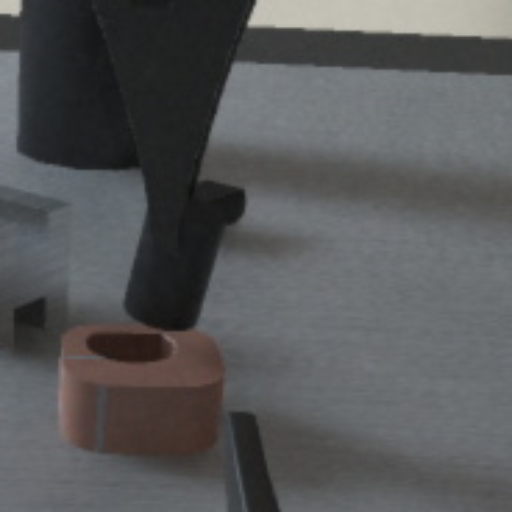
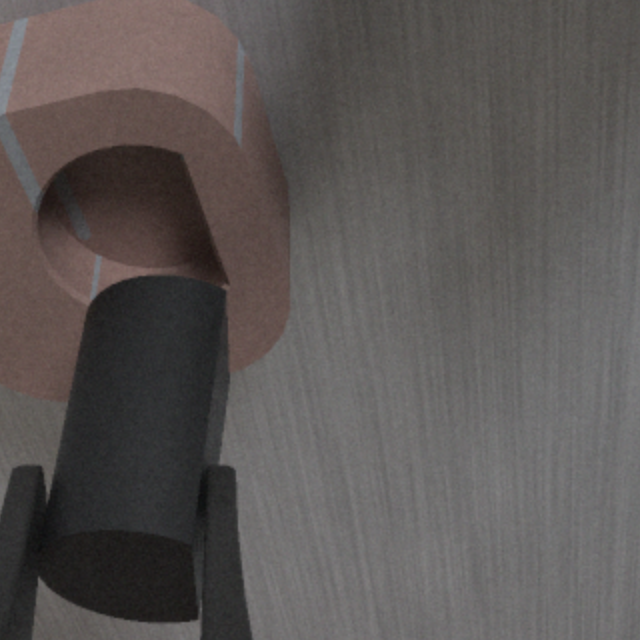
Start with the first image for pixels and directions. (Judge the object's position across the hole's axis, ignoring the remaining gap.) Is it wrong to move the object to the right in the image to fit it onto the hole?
Yes
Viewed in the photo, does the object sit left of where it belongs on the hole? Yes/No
No
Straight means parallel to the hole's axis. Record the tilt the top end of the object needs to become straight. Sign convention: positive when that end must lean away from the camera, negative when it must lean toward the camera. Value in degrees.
6°
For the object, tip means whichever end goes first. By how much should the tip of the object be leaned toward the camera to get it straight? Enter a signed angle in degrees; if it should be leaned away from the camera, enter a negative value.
6°
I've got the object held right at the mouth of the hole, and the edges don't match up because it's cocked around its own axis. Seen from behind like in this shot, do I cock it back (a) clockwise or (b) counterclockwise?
b
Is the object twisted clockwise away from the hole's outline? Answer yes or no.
Yes
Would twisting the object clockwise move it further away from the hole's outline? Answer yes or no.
Yes
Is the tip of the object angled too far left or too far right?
Too far left
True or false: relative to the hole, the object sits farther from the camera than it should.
True
